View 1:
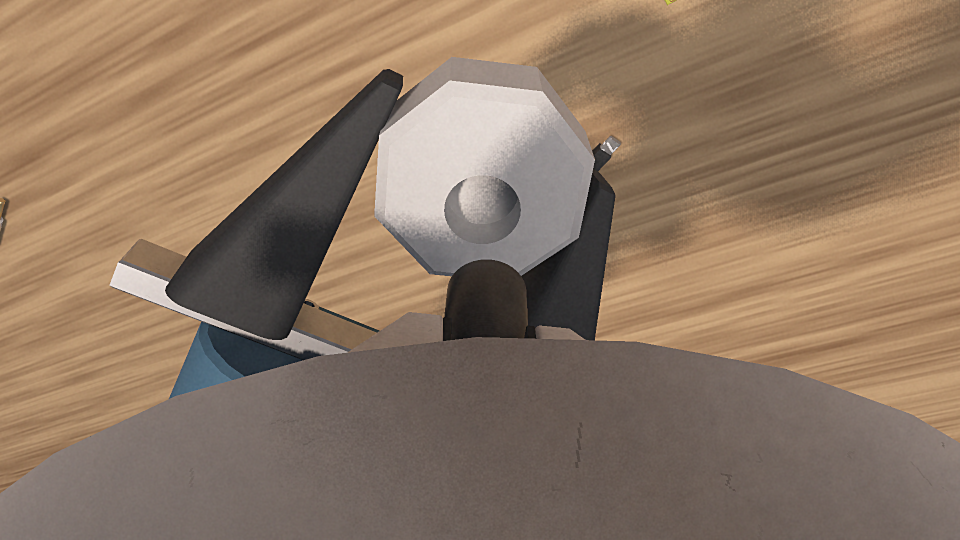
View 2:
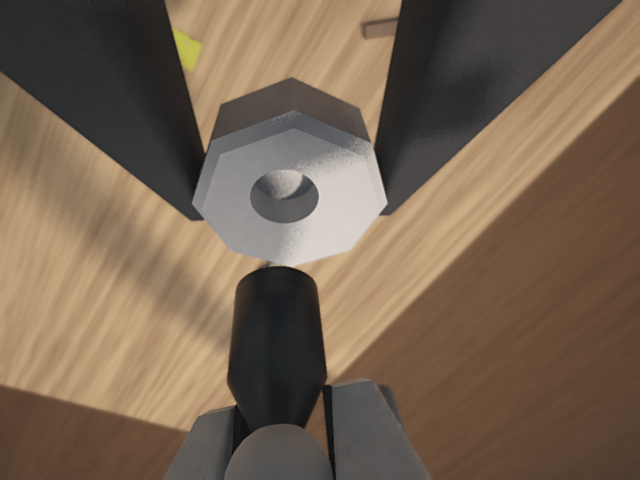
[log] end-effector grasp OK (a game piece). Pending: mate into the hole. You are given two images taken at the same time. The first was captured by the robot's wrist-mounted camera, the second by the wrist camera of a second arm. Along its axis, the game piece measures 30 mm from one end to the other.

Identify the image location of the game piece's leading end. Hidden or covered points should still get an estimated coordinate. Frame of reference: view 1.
(486, 291)
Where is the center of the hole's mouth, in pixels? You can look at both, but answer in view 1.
(482, 210)
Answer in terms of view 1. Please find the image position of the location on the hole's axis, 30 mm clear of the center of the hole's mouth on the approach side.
(484, 303)
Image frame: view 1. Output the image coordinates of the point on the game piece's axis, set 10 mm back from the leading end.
(485, 330)
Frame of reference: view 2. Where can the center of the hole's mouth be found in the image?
(284, 198)
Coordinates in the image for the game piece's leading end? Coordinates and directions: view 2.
(277, 290)
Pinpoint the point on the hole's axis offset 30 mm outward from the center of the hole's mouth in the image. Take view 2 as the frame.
(287, 335)
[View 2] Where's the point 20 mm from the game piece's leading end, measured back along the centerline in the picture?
(278, 437)
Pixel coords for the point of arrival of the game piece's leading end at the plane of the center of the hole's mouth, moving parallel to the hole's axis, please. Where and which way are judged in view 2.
(277, 192)
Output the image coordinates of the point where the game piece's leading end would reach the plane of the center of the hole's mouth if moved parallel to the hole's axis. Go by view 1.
(485, 221)
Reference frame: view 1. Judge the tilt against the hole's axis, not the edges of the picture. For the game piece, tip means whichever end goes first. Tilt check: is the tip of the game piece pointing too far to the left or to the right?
right
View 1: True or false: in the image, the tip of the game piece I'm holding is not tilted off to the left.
True
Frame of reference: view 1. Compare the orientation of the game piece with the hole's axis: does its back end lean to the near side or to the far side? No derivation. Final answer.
far side
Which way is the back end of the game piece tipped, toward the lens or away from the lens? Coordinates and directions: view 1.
Away from the lens
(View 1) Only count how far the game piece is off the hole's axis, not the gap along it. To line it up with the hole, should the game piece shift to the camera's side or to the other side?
the camera's side
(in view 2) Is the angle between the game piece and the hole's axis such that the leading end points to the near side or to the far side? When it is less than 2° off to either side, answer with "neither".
far side
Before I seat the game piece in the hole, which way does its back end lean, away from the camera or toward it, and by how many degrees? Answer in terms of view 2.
Toward the camera, by 2 degrees.
